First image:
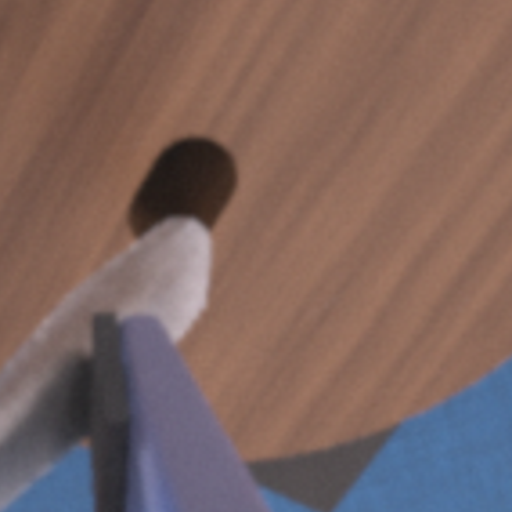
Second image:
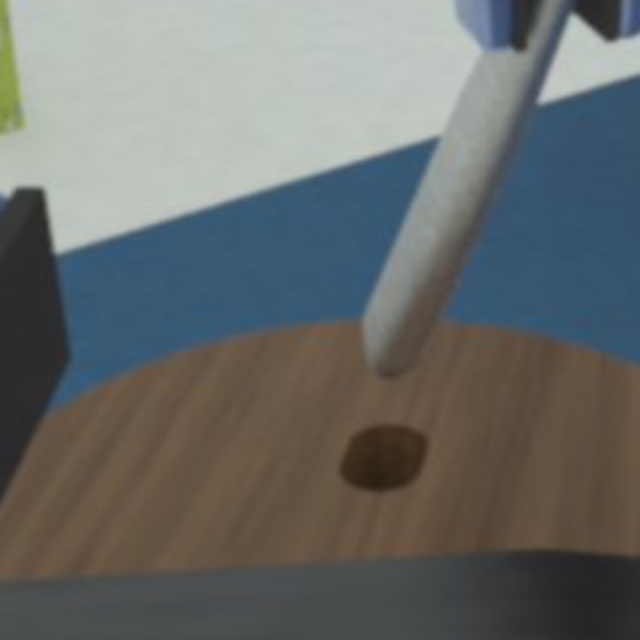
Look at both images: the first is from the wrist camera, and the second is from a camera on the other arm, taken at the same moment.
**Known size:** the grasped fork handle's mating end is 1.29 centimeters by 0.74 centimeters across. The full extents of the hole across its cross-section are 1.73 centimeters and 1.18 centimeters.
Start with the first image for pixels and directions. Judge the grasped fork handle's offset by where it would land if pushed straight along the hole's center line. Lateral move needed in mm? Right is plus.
2 mm
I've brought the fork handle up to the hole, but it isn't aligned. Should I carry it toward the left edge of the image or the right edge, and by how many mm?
The right edge, 2 mm
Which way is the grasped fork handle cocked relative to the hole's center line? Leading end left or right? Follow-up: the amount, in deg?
13° right
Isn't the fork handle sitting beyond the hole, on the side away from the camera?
Yes
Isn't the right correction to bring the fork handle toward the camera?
Yes
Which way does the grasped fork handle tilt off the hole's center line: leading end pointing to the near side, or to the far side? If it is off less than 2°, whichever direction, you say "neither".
far side
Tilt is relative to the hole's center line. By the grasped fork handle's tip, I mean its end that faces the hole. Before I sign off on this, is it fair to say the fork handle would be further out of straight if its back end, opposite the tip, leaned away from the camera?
No
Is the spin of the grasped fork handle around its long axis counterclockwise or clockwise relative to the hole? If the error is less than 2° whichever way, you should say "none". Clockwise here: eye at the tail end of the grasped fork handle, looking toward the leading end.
counterclockwise
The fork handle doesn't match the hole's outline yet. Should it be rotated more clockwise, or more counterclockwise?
It should be rotated more clockwise.
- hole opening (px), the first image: (182, 197)
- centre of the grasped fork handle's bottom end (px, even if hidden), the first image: (185, 264)
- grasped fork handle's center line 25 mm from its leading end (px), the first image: (140, 308)
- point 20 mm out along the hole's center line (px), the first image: (200, 257)
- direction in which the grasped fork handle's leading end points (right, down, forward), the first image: [0.33, -0.25, 0.91]
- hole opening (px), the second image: (384, 456)
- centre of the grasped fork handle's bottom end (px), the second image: (382, 361)
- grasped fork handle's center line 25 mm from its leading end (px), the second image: (443, 224)
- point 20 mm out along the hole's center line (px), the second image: (381, 337)
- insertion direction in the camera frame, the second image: [-0.02, 0.89, 0.45]
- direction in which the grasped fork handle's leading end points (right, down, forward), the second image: [-0.37, 0.78, 0.51]
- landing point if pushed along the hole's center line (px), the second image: (384, 442)
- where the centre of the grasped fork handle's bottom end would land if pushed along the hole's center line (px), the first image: (173, 221)
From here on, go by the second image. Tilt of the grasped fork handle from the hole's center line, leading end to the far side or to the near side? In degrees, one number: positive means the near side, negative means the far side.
-8
